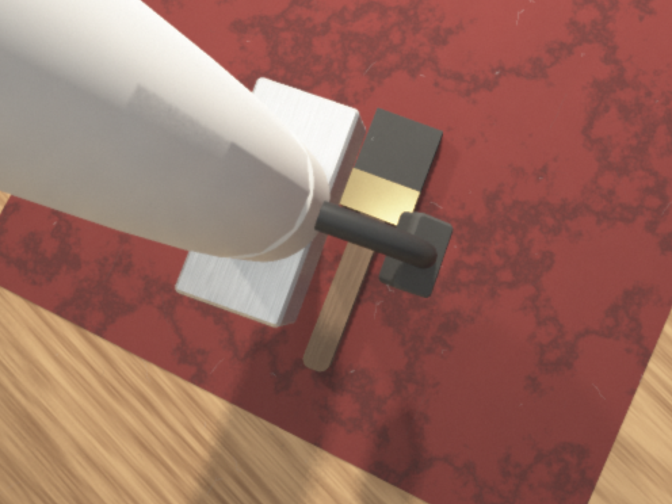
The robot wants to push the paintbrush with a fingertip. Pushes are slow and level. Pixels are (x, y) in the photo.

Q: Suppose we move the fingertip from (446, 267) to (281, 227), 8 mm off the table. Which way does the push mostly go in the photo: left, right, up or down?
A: left

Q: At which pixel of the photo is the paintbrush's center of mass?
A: (373, 216)

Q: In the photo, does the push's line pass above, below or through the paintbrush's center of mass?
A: Below it

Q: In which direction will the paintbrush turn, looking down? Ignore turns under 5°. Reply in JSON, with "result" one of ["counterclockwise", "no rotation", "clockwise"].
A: {"result": "clockwise"}
